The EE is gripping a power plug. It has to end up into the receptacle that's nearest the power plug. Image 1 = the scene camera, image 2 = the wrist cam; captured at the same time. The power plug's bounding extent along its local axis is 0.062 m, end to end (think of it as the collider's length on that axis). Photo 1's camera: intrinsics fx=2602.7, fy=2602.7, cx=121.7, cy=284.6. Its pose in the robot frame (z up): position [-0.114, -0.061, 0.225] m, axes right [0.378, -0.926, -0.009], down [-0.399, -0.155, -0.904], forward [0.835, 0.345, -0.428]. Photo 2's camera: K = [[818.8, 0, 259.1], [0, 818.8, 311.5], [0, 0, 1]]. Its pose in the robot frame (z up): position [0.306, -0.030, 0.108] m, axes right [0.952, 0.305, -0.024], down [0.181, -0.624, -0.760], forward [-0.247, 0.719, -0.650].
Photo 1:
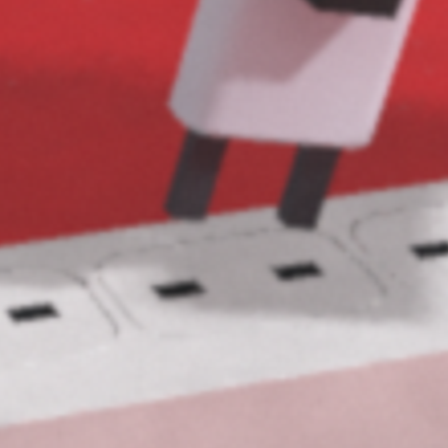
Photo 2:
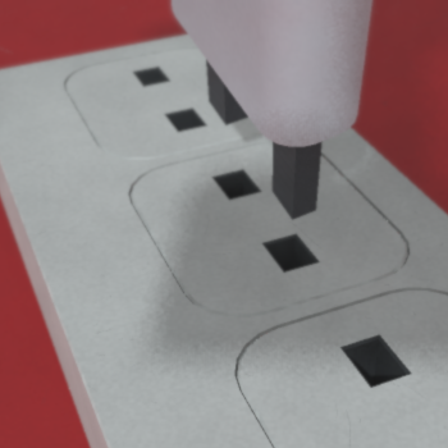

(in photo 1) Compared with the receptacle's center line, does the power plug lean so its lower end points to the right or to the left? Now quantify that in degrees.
left, 15°
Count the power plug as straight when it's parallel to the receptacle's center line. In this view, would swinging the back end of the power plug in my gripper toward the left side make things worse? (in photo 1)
No
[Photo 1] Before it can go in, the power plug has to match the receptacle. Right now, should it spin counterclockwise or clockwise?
clockwise
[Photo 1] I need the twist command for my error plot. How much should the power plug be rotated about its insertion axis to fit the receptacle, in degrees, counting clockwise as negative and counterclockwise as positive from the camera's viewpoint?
-4°
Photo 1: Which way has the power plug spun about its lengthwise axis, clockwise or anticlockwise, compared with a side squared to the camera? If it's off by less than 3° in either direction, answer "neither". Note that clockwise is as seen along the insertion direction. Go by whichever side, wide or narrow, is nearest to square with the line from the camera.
anticlockwise
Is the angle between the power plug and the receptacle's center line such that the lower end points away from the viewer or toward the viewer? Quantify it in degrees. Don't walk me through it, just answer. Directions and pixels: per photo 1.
toward, 1°
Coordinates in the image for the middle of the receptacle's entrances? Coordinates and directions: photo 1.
(238, 280)
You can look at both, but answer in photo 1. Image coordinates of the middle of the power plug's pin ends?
(239, 221)
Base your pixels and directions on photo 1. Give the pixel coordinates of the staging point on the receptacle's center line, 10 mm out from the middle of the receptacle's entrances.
(239, 227)
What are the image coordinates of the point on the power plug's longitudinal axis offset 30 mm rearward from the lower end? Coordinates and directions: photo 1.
(289, 62)
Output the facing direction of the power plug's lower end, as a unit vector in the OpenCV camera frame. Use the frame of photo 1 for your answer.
[-0.26, 0.87, 0.41]
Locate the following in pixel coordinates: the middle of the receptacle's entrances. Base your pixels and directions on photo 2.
(261, 216)
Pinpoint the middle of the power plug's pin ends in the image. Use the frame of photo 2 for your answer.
(259, 155)
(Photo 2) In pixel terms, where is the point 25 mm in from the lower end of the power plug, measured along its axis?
(259, 16)
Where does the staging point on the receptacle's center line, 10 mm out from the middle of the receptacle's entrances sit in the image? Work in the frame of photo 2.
(260, 162)
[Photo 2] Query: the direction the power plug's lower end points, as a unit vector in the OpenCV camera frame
[0.00, 0.56, 0.83]
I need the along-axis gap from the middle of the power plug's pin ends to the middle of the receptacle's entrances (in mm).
11.3 mm
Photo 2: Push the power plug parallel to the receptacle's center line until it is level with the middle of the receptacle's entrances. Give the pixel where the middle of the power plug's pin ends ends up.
(261, 216)
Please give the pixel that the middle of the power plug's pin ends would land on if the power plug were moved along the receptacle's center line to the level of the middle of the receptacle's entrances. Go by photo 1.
(238, 280)
